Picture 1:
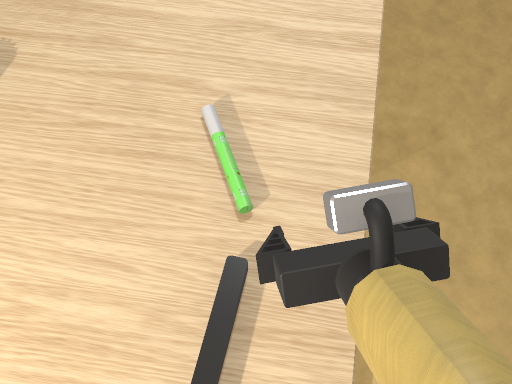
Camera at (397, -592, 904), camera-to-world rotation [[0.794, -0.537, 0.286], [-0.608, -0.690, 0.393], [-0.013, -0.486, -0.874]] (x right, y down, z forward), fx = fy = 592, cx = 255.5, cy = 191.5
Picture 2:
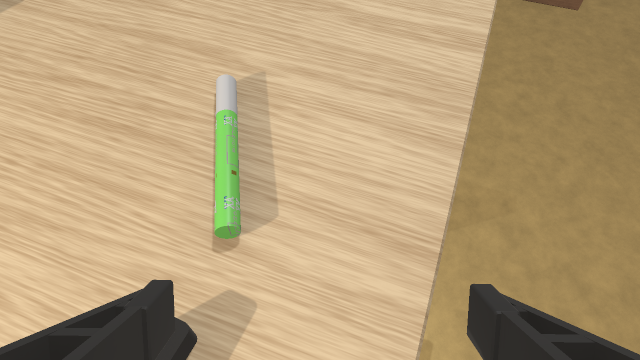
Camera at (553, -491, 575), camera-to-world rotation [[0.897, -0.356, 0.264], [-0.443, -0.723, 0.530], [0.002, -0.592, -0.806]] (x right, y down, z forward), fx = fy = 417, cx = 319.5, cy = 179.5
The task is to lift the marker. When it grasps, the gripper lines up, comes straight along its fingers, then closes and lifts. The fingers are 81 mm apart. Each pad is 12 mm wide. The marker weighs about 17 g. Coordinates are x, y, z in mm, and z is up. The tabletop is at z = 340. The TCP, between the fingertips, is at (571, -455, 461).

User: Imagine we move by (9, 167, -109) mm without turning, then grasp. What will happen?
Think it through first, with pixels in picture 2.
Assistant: Open fingertips: (169, 145) and (284, 146)
Their height above the table: 12 mm
Way in: clear.
The fingers overlap it by 12 mm from their tips.
Width at the pads: 15 mm
Once gripped, the pads press on it about 10° from head-on.
Weight: about 17 g
Center of mass: (226, 146)
The pads can hold that.
Answer: It's held firmly, and lifts cleanly.
